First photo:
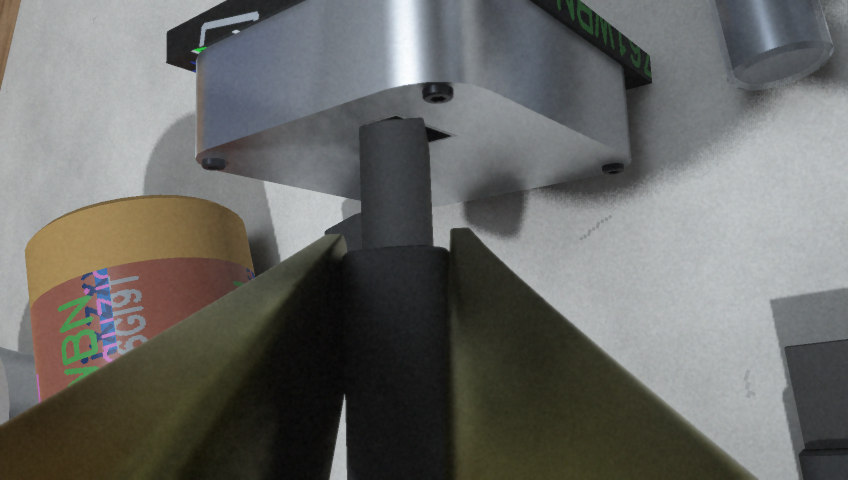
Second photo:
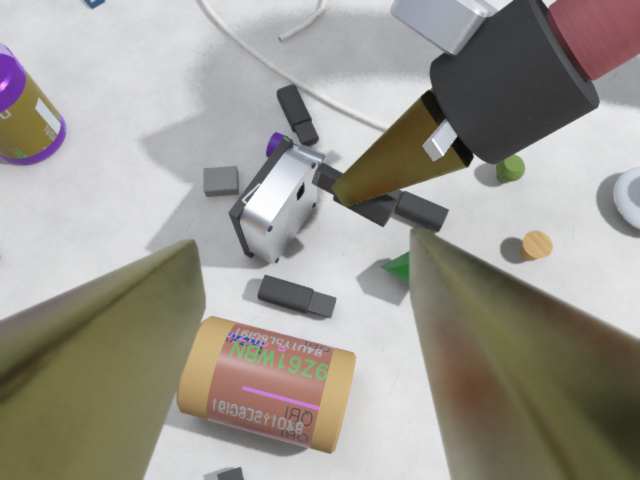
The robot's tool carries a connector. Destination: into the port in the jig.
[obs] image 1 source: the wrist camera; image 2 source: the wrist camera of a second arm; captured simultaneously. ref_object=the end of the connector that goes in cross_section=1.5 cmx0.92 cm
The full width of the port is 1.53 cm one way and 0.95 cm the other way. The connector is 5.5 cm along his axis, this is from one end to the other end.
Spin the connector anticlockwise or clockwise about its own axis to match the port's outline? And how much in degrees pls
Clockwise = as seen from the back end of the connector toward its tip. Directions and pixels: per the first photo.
35 degrees anticlockwise
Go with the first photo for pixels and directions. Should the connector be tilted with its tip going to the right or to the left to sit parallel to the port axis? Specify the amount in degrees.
0 degrees
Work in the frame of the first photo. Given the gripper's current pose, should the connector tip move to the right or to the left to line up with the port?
Right
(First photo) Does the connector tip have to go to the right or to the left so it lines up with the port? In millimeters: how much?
1 mm right
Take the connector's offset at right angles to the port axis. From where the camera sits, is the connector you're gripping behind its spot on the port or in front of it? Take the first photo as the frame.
In front
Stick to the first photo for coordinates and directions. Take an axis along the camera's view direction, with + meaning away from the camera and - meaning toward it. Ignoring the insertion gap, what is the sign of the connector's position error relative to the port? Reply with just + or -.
-
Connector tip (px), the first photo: (395, 135)
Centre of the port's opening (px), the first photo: (403, 132)
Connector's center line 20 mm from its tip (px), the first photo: (400, 271)
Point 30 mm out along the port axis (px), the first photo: (410, 307)
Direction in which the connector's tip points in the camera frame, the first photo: [-0.04, -0.99, 0.16]
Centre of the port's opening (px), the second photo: (300, 192)
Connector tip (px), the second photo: (316, 174)
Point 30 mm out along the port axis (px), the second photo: (338, 213)
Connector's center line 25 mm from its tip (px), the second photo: (349, 191)
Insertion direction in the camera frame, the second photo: [-0.86, -0.48, 0.18]
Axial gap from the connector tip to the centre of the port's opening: 6 mm
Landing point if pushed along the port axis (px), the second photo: (308, 169)
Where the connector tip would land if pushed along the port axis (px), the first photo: (394, 95)
